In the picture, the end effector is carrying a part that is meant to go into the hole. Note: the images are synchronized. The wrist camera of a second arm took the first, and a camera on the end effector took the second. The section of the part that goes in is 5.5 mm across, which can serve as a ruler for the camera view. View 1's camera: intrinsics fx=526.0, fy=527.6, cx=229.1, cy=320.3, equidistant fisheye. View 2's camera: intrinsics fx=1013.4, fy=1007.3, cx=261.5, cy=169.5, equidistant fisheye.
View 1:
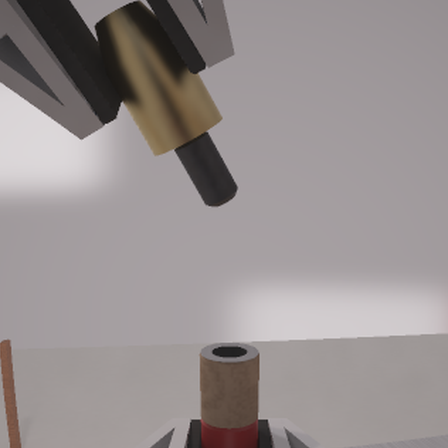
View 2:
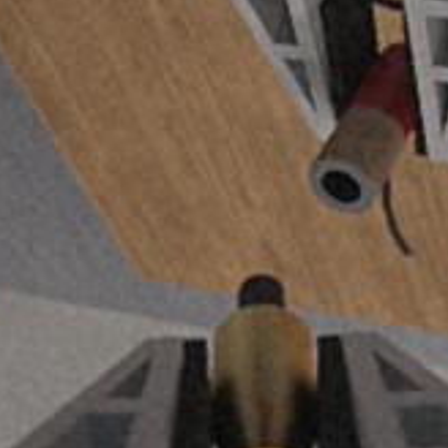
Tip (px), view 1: (224, 200)
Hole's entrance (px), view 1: (229, 352)
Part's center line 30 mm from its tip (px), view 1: (123, 23)
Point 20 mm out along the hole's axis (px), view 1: (229, 234)
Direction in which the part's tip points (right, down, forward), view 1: [0.46, 0.77, 0.44]
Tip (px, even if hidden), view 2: (261, 289)
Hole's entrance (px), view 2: (341, 186)
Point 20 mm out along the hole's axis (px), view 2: (282, 287)
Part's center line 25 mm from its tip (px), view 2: (264, 430)
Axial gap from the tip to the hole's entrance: 26 mm
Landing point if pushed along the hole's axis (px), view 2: (342, 154)
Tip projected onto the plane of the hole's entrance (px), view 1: (224, 364)
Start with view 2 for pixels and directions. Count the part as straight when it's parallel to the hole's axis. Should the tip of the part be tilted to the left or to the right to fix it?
The tip should be tilted to the right.
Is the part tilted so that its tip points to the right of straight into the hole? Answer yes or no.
no
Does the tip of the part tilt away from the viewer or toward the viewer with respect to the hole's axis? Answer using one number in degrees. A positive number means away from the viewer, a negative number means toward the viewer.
+25
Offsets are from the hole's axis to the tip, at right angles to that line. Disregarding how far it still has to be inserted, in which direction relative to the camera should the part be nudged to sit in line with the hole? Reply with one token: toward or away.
away
